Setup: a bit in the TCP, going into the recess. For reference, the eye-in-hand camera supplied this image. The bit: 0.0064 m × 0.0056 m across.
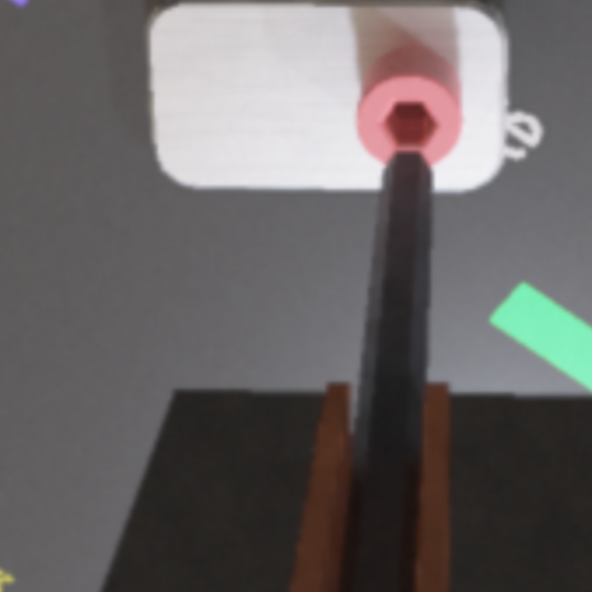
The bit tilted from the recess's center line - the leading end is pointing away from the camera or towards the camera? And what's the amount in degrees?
Towards, 3.7 degrees
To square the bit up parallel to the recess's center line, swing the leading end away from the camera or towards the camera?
Away
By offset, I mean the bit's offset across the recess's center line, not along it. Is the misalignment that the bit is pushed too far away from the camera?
Yes
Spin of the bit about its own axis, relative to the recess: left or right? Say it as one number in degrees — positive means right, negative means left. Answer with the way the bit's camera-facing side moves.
0.0
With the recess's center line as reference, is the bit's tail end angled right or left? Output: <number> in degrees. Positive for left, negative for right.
-0.6
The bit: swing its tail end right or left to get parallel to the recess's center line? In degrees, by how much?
Left, 0.6 degrees
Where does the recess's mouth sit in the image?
(409, 123)
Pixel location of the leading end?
(407, 168)
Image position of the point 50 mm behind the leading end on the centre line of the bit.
(384, 501)
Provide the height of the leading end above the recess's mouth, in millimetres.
7 mm
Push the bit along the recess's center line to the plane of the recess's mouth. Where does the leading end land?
(410, 142)
